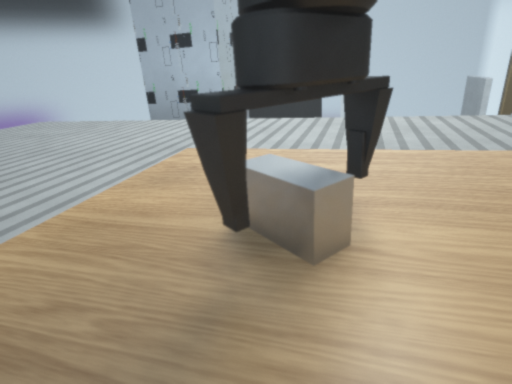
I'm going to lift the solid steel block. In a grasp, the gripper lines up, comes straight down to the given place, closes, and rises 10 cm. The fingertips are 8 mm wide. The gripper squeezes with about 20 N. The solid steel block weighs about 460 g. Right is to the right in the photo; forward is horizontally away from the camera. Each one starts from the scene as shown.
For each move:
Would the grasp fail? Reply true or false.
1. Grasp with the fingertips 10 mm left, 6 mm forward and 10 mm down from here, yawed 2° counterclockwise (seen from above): false
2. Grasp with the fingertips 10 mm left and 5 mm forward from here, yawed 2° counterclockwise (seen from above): false
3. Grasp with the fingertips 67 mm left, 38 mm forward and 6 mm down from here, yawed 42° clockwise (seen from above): true
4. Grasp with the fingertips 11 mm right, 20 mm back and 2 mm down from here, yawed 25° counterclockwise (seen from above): true
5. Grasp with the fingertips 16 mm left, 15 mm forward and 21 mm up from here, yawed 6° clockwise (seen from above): true
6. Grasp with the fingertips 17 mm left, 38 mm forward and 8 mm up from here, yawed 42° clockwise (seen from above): true
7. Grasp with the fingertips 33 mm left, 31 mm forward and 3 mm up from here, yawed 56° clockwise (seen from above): true
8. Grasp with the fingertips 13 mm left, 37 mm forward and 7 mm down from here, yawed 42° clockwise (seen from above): true
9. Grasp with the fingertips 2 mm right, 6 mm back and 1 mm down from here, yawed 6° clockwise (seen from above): false
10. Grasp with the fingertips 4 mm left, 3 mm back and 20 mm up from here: true
